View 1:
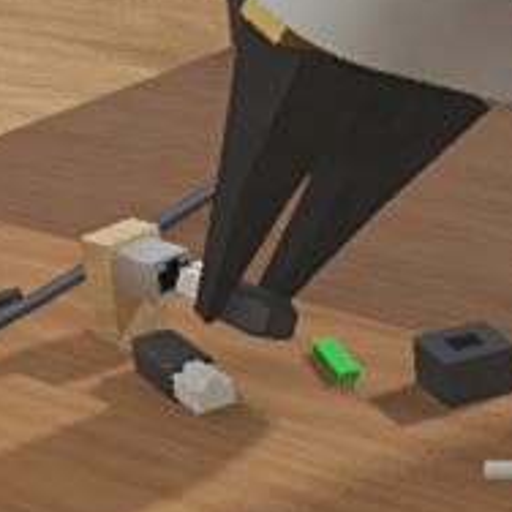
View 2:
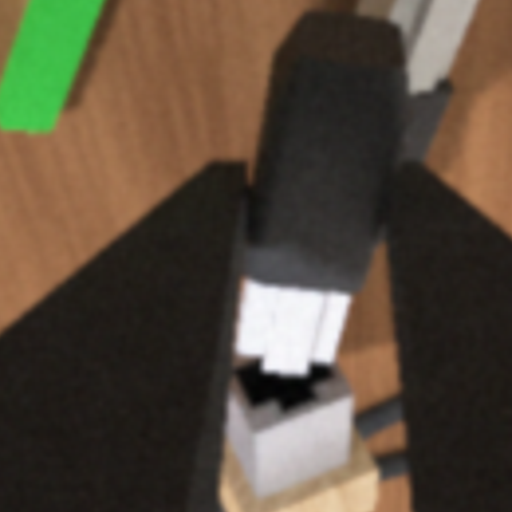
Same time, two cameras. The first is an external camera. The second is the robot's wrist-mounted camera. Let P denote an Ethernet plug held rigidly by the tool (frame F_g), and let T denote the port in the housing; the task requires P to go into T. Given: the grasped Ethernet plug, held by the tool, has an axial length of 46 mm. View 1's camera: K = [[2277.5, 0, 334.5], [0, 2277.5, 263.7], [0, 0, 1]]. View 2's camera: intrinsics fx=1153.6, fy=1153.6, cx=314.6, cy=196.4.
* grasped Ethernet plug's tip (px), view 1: (194, 281)
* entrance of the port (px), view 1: (174, 277)
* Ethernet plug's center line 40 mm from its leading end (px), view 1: (269, 318)
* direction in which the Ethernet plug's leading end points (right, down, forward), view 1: [-0.56, -0.25, 0.79]
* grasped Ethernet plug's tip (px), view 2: (284, 337)
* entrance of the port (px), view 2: (283, 373)
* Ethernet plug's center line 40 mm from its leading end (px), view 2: (341, 88)
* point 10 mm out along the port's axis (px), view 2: (281, 328)
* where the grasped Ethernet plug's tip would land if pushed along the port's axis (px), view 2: (285, 378)
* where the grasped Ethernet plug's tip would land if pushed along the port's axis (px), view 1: (173, 274)
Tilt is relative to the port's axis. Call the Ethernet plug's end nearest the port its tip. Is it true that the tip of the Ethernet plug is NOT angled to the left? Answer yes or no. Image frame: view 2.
no
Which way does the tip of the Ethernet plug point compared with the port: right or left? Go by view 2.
Left
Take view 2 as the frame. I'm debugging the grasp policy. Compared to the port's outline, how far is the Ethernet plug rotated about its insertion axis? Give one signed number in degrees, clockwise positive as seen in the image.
25°
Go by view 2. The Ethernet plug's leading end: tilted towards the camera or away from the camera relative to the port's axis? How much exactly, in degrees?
towards, 4 degrees
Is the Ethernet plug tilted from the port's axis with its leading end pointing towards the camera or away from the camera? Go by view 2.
towards
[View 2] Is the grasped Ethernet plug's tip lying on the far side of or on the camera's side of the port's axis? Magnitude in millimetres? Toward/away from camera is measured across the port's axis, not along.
camera's side, 0.9 mm
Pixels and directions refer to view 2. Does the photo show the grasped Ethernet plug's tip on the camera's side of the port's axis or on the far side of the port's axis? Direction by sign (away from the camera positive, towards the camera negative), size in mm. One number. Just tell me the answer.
-0.9
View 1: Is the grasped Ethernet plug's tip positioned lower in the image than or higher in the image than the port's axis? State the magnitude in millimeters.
higher, 0.8 mm
